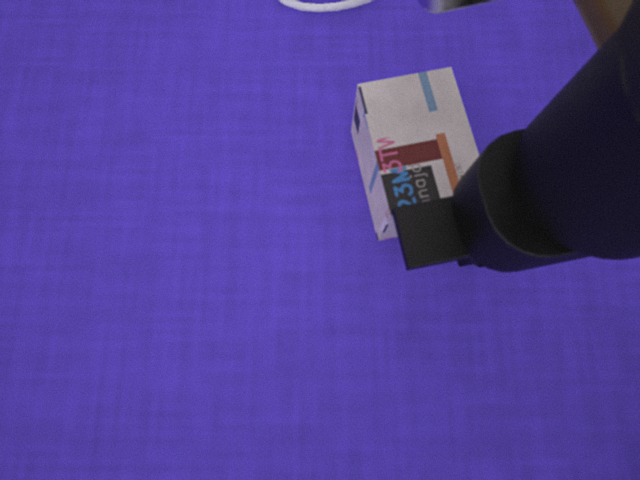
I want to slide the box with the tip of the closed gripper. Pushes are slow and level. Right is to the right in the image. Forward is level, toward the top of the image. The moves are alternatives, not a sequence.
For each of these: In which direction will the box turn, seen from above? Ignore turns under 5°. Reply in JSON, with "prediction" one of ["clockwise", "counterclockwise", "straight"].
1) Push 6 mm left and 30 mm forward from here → {"prediction": "counterclockwise"}
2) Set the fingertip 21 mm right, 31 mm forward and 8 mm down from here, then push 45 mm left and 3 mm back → {"prediction": "clockwise"}
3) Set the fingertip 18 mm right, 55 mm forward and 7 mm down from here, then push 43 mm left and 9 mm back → {"prediction": "straight"}
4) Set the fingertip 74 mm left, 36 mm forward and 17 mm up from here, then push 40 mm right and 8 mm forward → {"prediction": "straight"}
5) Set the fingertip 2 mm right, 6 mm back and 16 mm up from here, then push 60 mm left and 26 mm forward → {"prediction": "clockwise"}
